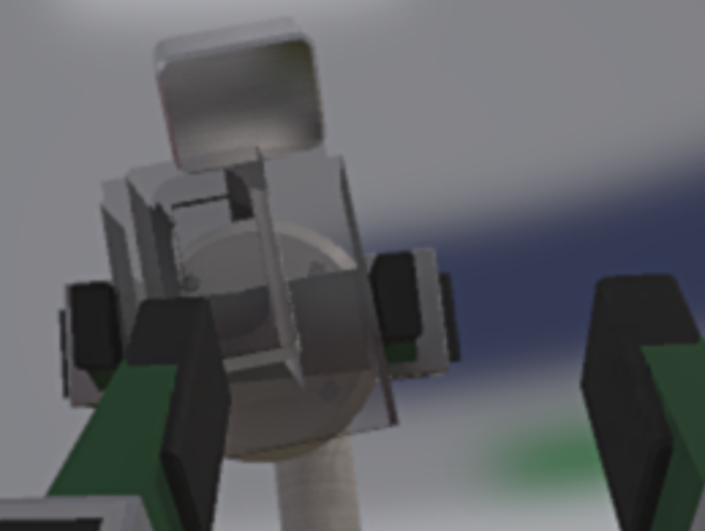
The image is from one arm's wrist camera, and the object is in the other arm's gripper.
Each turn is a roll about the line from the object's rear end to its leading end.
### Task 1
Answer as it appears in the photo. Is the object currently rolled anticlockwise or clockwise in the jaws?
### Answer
anticlockwise
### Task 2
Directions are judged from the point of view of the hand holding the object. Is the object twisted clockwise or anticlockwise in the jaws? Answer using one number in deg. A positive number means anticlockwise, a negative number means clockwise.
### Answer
-6
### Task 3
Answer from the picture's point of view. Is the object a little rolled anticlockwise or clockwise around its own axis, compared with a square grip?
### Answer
anticlockwise
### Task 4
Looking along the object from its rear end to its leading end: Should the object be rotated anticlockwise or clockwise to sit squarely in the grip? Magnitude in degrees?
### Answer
anticlockwise, 6°
